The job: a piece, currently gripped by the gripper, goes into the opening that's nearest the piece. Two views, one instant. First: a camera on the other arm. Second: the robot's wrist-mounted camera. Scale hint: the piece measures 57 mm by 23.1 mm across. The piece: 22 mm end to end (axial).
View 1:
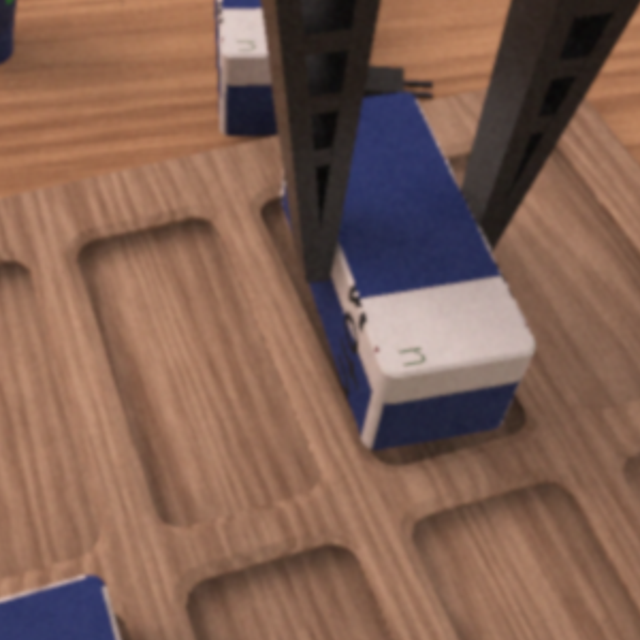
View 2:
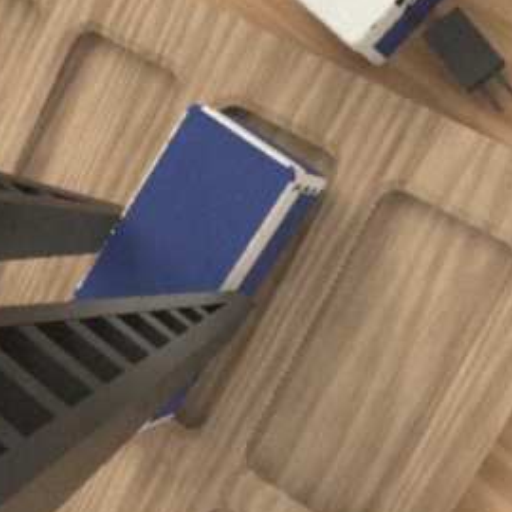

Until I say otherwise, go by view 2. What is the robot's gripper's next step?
Turn the piece 6° counterclockwise, as seen from its tail end. Then guide it straight in.
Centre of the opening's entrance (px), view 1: (383,302)
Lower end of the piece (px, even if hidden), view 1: (381,301)
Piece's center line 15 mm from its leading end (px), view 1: (394,245)
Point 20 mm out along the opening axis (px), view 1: (401,226)
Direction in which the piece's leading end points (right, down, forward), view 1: [0.02, 0.60, 0.80]
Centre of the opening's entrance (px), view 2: (209,268)
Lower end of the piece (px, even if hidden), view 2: (200,270)
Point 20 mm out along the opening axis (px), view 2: (171,271)
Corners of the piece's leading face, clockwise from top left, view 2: (233,117), (326,180), (168,418), (86,351)
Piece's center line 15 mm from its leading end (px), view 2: (171,272)
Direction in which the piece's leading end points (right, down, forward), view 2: [0.39, 0.01, 0.92]
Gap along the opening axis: 1.7 mm
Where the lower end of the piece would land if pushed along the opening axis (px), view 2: (203,269)
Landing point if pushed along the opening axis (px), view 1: (380,307)
